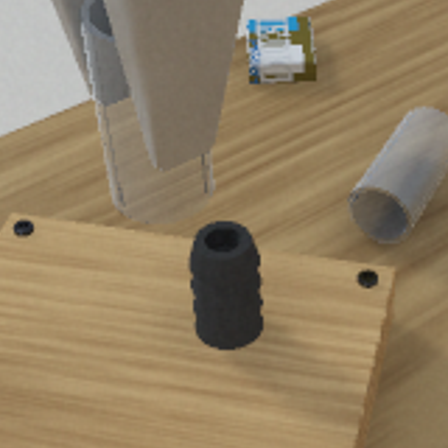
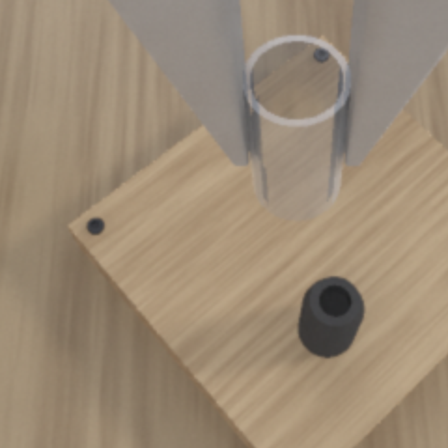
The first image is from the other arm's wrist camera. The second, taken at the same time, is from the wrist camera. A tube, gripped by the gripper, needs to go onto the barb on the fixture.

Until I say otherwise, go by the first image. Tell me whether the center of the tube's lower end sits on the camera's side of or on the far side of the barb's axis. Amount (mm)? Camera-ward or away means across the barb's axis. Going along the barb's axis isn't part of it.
16 mm to the camera's side
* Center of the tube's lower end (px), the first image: [162, 189]
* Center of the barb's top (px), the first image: [222, 239]
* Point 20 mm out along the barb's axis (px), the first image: [216, 161]
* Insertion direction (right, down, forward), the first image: [0.00, 0.74, 0.67]
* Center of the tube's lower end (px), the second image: [296, 181]
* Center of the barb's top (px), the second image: [335, 300]
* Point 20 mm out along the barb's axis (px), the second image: [343, 272]
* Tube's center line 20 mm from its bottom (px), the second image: [296, 131]
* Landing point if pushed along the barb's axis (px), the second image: [291, 231]
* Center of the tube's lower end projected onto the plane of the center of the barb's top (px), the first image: [176, 302]
